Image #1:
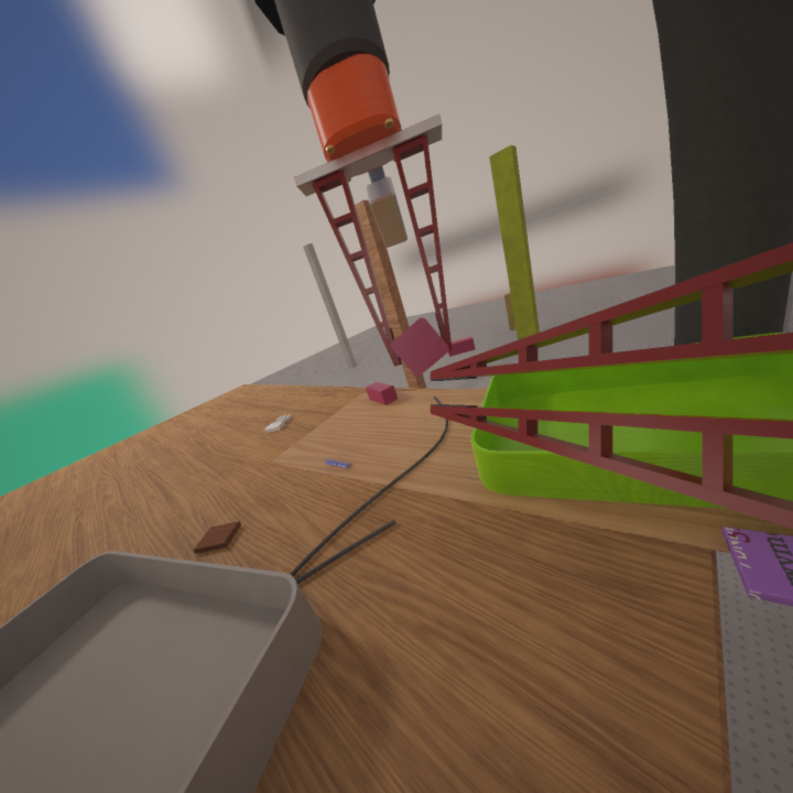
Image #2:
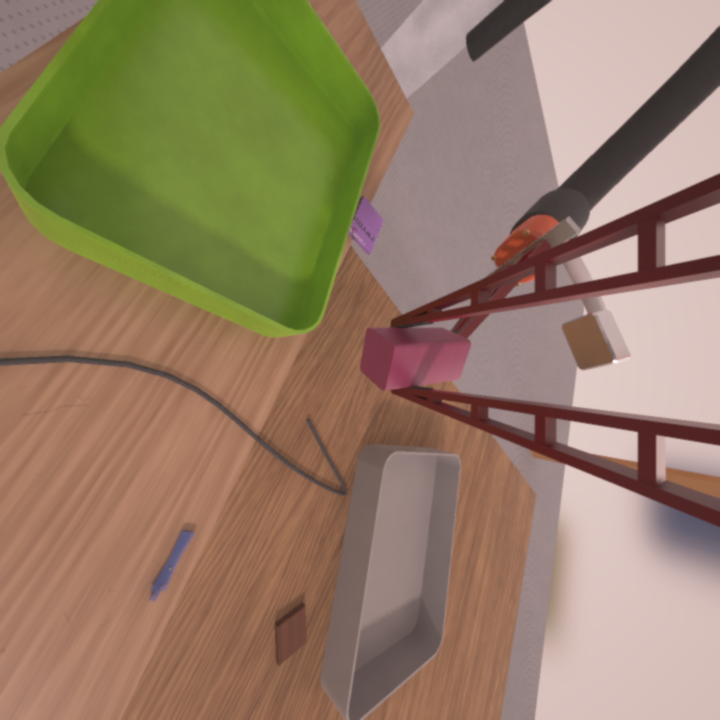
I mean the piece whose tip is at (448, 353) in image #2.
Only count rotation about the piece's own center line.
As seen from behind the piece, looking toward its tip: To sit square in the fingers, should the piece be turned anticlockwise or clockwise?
anticlockwise

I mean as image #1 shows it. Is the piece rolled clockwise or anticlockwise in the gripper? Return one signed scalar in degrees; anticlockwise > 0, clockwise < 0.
24
